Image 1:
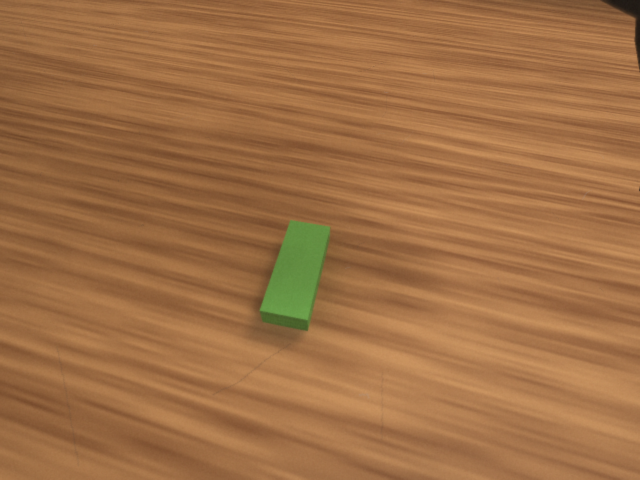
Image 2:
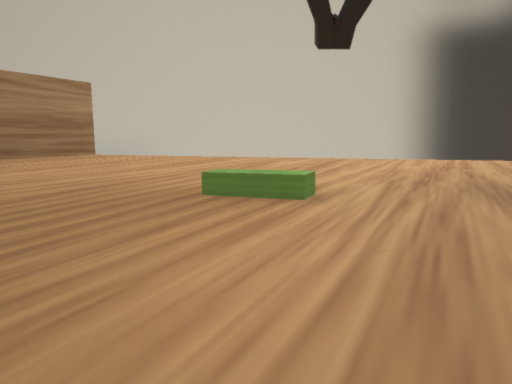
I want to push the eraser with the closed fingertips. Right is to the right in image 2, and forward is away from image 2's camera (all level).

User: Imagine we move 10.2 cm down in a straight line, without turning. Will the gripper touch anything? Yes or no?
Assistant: Yes
